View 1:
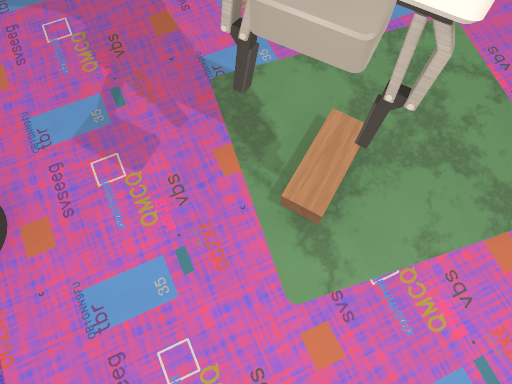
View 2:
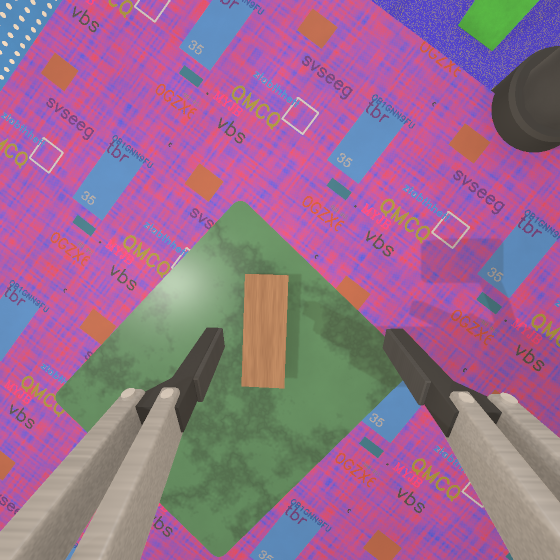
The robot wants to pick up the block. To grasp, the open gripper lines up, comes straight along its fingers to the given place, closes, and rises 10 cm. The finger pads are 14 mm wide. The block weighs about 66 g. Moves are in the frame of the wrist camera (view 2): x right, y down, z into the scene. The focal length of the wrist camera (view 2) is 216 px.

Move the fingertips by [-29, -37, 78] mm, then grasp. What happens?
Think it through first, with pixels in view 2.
Open fingertips: [214, 277] and [313, 277]
Their height above the table: 28 mm
Way in: clear.
Between the pads: nothing. They close 3 mm short of it.
Answer: The fingers miss it, and close on air.

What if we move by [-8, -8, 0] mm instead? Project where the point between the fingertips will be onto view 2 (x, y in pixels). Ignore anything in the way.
[288, 323]

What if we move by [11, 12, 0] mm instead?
[321, 357]
